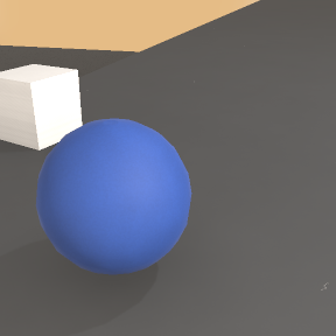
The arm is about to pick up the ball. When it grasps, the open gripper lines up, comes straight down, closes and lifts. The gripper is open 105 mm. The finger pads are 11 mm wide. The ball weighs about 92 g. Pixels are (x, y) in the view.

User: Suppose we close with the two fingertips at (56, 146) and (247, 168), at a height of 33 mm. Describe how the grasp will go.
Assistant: The fingers miss it, and close on air.
